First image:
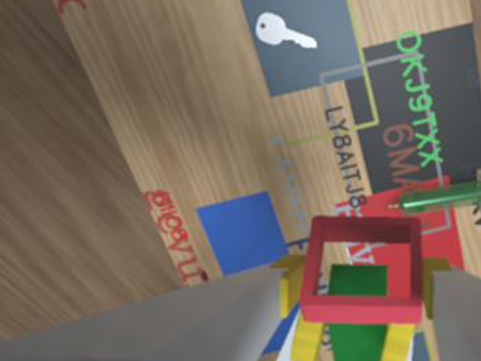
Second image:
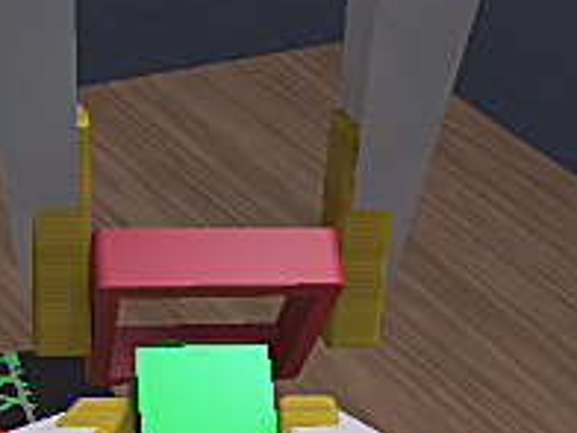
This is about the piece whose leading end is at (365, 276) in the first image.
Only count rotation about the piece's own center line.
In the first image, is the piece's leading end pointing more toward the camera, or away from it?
Away
